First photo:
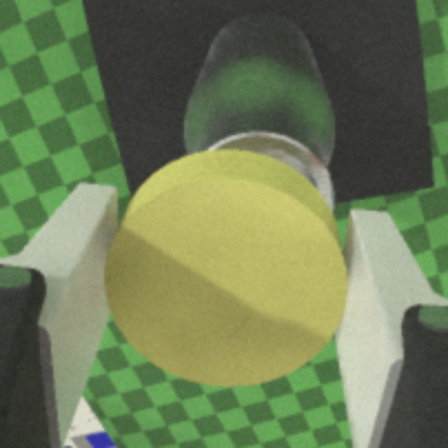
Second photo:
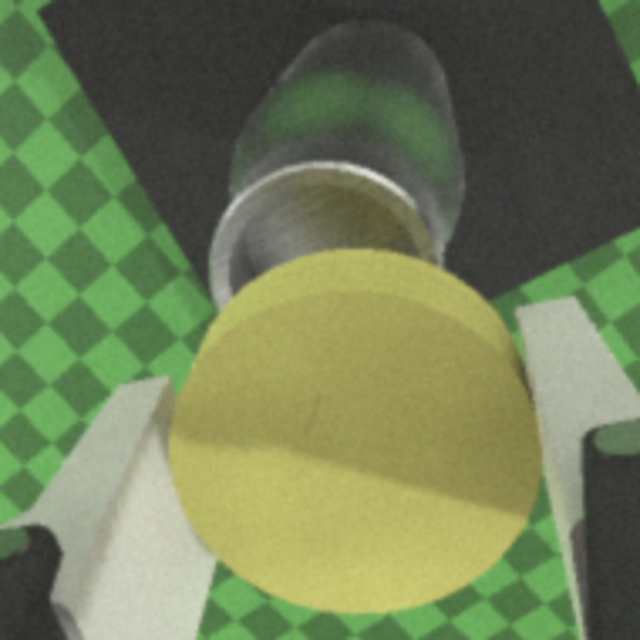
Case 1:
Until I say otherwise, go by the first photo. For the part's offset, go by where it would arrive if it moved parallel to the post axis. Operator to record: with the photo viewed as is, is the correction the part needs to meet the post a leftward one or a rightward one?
Rightward
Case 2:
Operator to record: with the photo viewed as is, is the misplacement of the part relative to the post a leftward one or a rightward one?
Leftward
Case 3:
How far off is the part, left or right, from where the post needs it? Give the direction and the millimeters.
4.8 mm left
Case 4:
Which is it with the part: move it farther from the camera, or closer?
Move it farther from the camera, 4.9 mm.
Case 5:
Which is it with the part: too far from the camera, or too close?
Too close to the camera, 4.9 mm.
